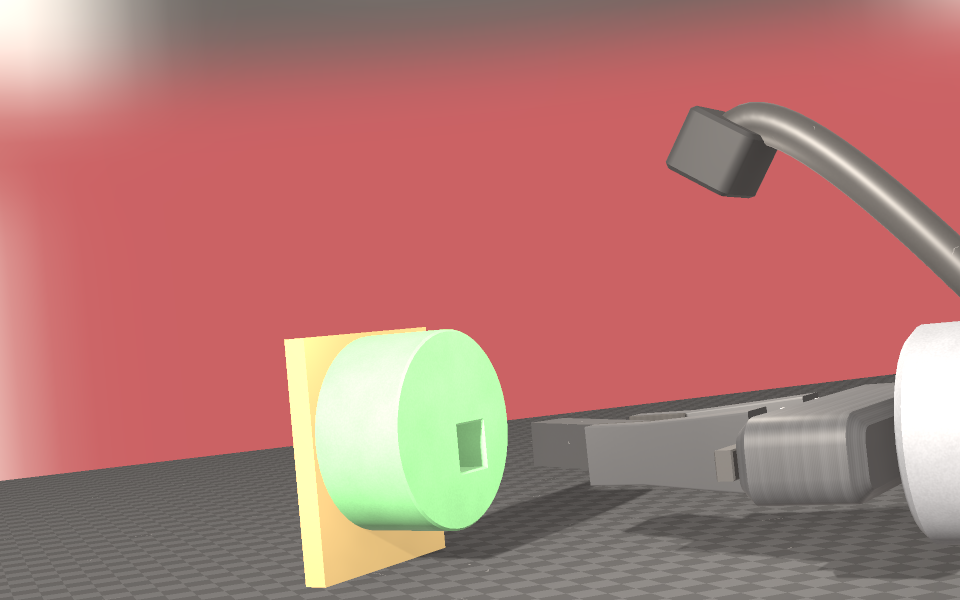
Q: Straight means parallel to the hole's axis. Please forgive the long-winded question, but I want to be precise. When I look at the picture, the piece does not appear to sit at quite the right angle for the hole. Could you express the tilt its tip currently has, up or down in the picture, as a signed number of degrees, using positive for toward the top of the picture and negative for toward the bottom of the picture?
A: +3°
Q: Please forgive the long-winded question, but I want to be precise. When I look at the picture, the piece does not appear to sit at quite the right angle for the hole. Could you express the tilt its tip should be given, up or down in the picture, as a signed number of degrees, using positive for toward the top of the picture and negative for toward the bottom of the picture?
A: -3°
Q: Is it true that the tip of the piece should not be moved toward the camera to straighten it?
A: No
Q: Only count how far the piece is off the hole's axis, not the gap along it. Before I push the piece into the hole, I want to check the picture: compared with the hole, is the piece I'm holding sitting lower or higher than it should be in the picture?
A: higher
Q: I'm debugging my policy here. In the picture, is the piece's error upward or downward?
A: Upward
